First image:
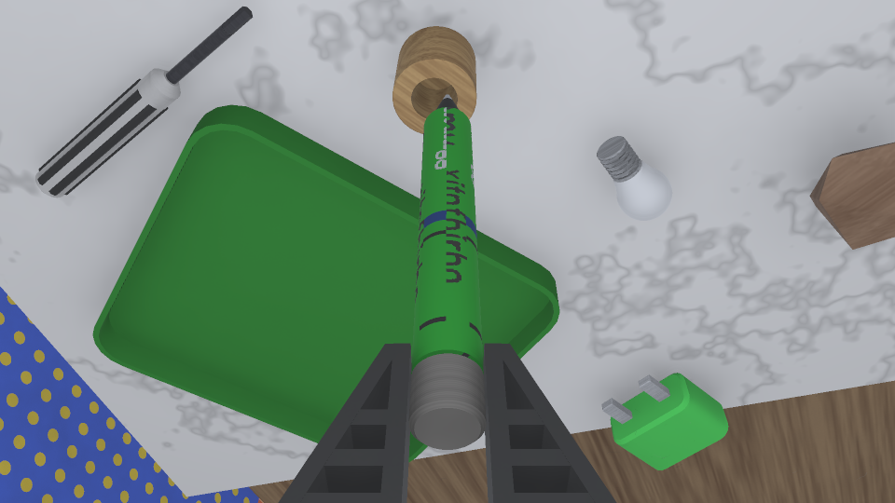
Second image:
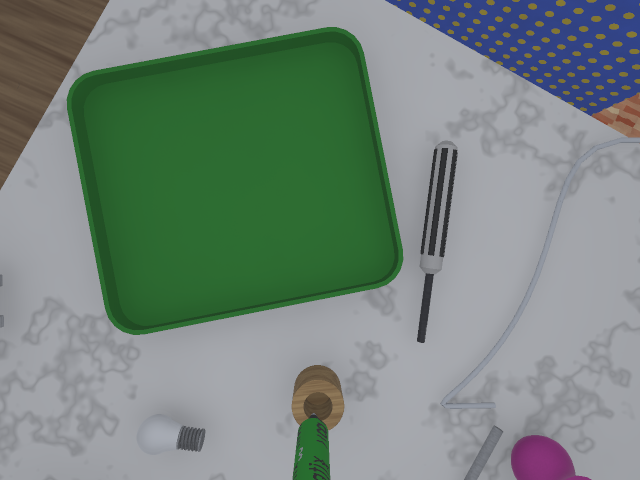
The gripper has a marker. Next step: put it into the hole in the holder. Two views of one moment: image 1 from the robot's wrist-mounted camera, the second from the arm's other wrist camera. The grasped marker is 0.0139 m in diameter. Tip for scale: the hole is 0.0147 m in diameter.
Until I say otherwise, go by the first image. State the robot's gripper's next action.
Shift the marker 4 mm to the left and 1 mm away from the viewer. Then push it straight in.
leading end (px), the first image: (447, 96)
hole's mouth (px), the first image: (434, 99)
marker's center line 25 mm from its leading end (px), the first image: (447, 136)
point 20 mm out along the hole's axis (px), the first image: (432, 130)
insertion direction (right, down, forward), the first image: [0.02, -0.62, 0.78]
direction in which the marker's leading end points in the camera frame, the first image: [0.00, -0.62, 0.78]
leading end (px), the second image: (313, 414)
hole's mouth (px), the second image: (318, 406)
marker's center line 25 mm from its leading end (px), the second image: (312, 437)
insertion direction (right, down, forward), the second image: [-0.02, 0.01, 1.00]
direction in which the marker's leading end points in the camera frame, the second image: [0.00, 0.00, 1.00]
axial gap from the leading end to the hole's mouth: 0 mm
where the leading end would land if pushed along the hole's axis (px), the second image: (313, 414)
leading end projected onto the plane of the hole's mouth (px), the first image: (447, 96)
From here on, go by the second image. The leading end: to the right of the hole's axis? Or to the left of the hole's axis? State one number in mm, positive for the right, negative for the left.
-2
